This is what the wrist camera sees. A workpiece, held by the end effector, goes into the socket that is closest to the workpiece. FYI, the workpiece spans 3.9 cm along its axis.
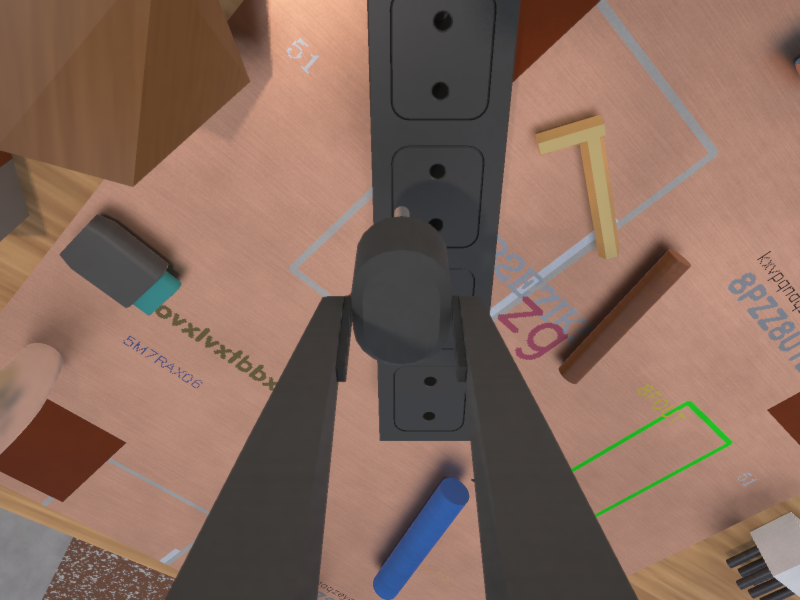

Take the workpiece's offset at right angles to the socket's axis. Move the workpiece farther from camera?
No
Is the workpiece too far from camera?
Yes
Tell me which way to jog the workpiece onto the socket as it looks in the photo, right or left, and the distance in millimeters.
Right, 11 millimeters
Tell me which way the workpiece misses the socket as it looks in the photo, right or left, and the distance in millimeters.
Left, 11 millimeters
